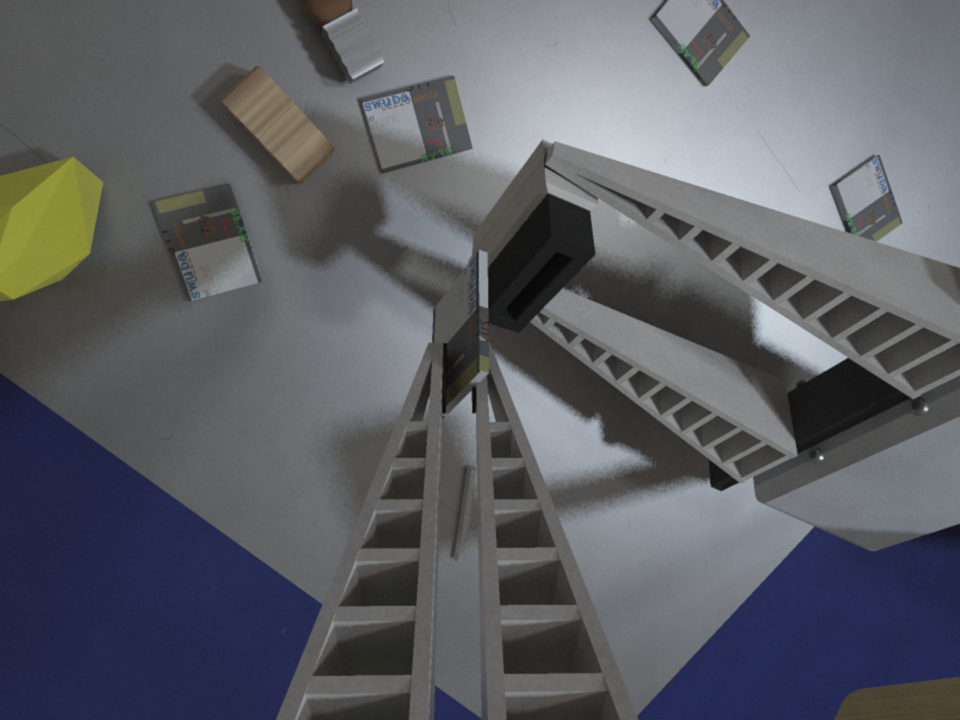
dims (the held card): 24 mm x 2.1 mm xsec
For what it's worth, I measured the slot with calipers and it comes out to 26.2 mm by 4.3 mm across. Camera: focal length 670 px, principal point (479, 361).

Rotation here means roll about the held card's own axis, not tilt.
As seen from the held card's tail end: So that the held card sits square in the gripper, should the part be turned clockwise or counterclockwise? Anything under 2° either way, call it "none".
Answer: Counterclockwise
